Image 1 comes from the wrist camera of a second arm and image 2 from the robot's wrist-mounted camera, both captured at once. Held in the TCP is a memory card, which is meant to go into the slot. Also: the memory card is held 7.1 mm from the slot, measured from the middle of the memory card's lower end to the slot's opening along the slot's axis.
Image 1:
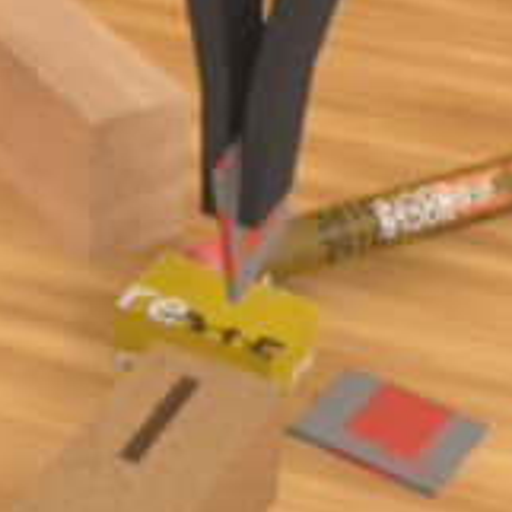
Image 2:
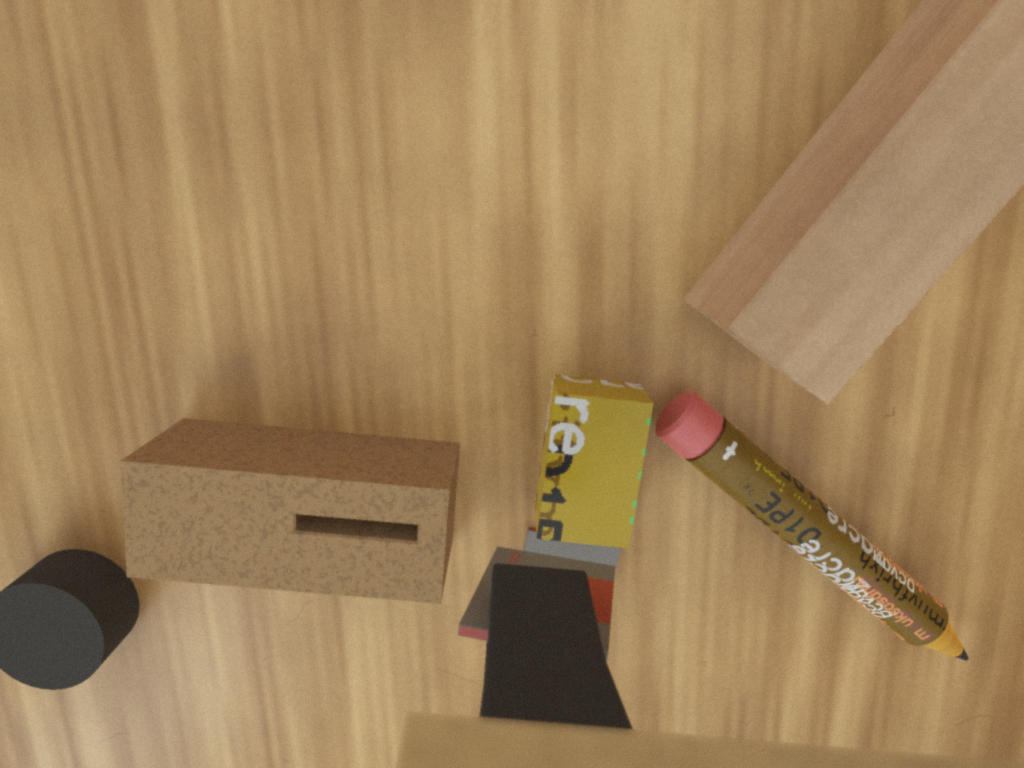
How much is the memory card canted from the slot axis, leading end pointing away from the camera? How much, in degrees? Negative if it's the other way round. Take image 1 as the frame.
+8
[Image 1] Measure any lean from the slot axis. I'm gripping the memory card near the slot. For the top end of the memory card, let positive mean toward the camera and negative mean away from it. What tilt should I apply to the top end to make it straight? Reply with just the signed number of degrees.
-8
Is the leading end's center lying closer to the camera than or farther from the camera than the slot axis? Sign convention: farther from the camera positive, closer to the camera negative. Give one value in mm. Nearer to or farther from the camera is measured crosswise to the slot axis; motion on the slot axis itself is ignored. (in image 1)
+38.5
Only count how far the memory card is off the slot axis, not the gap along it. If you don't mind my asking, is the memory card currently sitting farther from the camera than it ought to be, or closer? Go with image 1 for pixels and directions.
farther
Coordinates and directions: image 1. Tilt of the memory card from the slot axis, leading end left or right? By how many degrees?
8° right
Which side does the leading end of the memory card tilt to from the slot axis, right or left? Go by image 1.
Right
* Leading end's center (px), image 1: (259, 262)
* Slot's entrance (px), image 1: (160, 415)
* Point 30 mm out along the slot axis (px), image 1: (167, 277)
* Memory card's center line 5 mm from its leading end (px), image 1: (257, 242)
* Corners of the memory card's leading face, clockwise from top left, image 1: (280, 220), (290, 223), (237, 305), (227, 302)
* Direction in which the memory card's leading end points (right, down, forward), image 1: [0.12, 0.70, 0.70]
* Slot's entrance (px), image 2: (356, 528)
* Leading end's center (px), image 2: (555, 560)
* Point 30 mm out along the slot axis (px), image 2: (317, 610)
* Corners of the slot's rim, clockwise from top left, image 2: (295, 515), (417, 525), (416, 542), (295, 531)
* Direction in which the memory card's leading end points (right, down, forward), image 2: [0.18, -0.17, 0.97]
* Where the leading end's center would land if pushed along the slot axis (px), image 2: (553, 543)
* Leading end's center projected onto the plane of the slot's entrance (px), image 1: (256, 292)
